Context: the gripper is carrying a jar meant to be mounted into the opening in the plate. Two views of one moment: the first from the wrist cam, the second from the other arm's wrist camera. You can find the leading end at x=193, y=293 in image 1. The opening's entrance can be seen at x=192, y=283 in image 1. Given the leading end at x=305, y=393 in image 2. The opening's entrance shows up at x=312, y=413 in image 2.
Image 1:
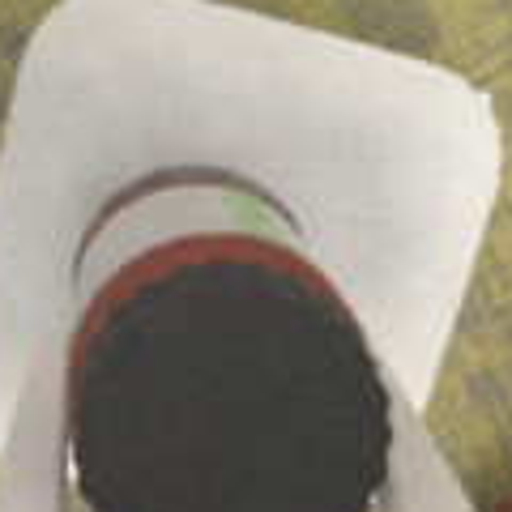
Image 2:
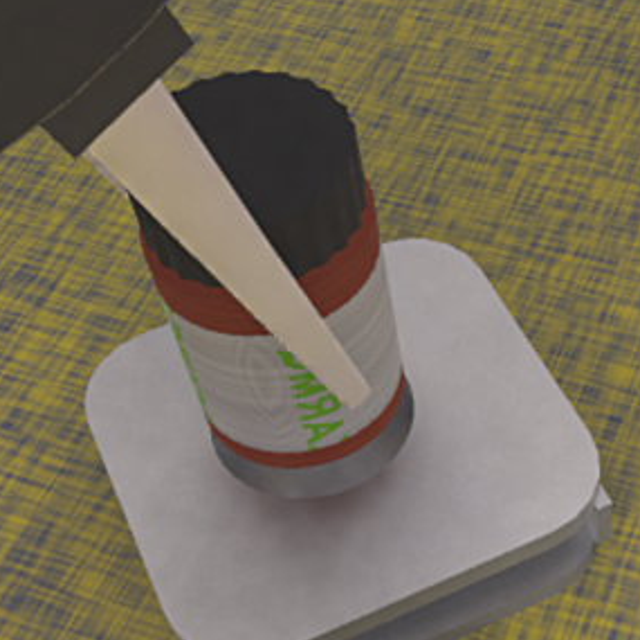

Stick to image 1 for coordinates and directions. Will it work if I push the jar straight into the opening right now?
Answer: Yes. It's lined up and straight, so slide it straight in.
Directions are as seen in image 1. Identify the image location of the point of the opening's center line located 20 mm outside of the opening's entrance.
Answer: x=203, y=321
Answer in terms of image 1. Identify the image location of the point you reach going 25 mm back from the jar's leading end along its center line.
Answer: x=207, y=345
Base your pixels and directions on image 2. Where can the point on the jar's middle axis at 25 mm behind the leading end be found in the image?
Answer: x=280, y=300
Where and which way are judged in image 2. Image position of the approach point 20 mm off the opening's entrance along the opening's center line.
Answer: x=293, y=343
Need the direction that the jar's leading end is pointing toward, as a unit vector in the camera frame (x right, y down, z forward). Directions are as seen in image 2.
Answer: [0.03, 0.55, 0.83]
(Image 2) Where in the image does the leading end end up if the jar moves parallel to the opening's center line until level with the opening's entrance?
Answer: x=311, y=412
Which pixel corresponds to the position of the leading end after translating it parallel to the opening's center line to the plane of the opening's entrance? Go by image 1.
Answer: x=190, y=283
